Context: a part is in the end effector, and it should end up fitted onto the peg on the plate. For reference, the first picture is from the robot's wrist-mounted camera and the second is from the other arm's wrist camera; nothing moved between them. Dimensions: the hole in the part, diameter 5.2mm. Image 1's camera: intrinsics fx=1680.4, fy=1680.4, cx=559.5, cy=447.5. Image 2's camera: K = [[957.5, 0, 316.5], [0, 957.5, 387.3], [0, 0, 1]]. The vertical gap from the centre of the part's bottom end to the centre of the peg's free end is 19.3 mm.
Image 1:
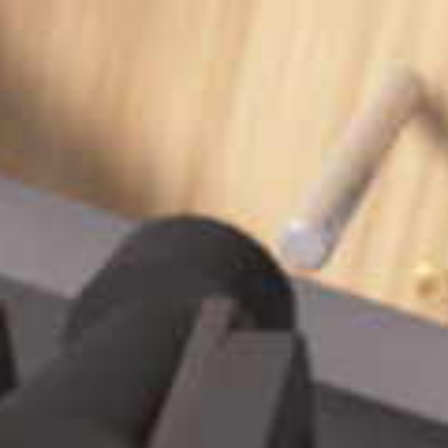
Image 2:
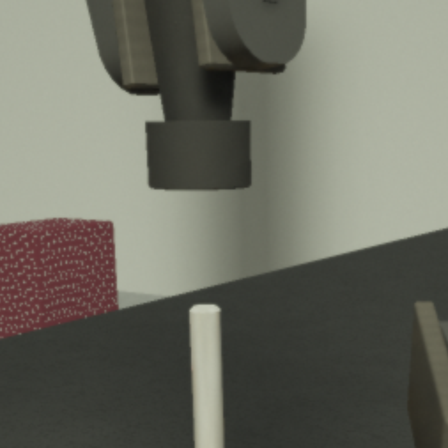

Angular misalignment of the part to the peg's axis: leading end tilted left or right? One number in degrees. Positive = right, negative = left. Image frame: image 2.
0
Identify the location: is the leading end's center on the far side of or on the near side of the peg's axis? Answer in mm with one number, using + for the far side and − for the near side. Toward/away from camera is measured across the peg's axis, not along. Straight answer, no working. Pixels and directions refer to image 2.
-4.7
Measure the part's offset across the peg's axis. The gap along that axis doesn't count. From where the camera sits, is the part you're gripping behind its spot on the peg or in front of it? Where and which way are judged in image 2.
In front
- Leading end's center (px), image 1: [202, 303]
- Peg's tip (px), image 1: [304, 248]
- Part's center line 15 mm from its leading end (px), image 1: [142, 390]
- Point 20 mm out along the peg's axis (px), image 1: [244, 346]
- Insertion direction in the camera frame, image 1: [0.11, -0.50, 0.86]
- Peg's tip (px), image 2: [204, 306]
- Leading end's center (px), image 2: [200, 187]
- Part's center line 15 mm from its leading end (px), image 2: [196, 83]
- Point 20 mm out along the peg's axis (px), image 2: [200, 180]
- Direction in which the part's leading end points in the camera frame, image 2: [0.00, 0.96, 0.27]
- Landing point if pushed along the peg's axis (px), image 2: [204, 311]
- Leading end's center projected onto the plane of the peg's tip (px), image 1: [265, 212]
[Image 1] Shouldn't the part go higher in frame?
No
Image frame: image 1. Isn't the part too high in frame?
Yes
